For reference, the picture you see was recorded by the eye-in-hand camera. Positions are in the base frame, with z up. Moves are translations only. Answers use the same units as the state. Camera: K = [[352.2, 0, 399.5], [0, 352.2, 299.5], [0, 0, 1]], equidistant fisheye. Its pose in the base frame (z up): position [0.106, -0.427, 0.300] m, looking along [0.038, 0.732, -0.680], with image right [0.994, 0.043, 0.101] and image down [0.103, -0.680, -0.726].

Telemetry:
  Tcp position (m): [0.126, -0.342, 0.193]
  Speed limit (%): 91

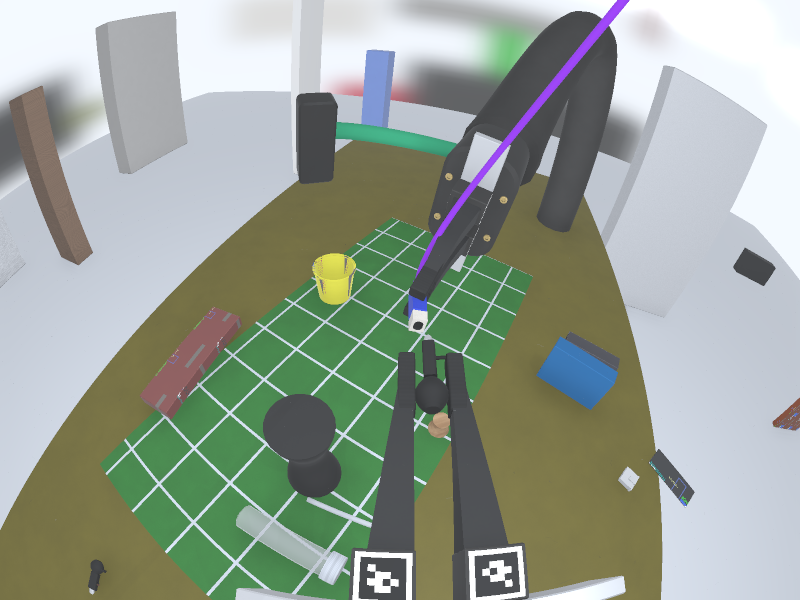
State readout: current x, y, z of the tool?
[0.126, -0.342, 0.193]
